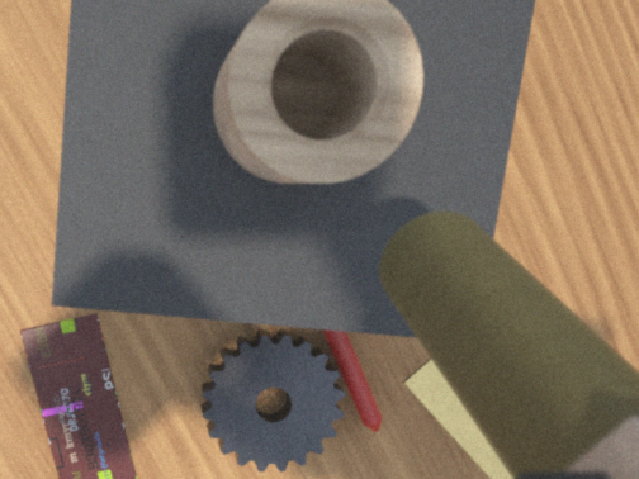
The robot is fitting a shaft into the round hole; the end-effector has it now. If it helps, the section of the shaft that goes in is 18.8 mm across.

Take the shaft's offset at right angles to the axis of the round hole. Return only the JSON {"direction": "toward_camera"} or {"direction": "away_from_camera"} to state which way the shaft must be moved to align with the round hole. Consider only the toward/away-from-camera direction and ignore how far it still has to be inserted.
{"direction": "toward_camera"}
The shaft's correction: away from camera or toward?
Toward the camera.
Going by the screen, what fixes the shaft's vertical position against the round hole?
Bring it higher
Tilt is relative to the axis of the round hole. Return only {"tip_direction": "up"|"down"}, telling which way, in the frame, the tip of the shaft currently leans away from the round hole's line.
{"tip_direction": "up"}
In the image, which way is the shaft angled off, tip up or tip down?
Tip up
